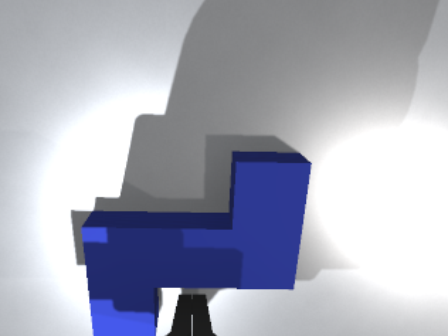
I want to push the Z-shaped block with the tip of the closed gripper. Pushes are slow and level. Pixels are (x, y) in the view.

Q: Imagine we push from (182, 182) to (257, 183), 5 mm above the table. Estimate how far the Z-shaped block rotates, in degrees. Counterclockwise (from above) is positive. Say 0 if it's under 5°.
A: -14

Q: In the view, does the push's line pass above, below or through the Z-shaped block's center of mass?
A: Above it

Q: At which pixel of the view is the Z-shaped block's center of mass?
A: (191, 249)

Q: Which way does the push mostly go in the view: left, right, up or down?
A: right
